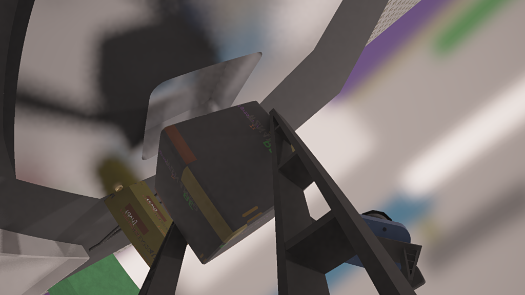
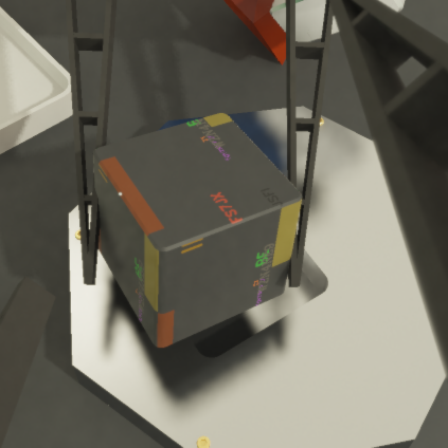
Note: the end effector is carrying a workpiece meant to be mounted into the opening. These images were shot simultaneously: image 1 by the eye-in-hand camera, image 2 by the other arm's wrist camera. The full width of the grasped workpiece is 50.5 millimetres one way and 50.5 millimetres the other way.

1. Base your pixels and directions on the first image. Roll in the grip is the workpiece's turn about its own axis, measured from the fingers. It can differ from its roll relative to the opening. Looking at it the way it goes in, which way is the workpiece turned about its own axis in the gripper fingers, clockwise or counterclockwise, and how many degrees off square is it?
30° counterclockwise
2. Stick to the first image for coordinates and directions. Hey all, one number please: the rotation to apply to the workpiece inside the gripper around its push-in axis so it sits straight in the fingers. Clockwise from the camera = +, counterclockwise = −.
30°
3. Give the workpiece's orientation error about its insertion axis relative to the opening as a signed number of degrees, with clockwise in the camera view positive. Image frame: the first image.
2°
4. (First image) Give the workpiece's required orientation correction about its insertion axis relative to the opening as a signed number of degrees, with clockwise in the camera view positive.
-2°
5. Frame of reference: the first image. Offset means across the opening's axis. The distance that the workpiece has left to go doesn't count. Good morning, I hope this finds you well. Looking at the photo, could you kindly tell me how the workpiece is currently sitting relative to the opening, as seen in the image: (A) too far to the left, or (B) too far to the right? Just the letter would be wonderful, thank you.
A
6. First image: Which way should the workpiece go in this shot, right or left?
It should go right.
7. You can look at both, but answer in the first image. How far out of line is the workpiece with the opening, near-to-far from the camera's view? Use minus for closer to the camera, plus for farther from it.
+14.3 mm
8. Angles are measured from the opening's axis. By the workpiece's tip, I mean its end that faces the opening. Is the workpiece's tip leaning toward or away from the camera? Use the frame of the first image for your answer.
It's leaning away from the camera.
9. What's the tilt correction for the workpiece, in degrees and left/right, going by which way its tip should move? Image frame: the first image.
2° left
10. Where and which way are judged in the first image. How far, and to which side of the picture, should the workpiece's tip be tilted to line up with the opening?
2° to the left
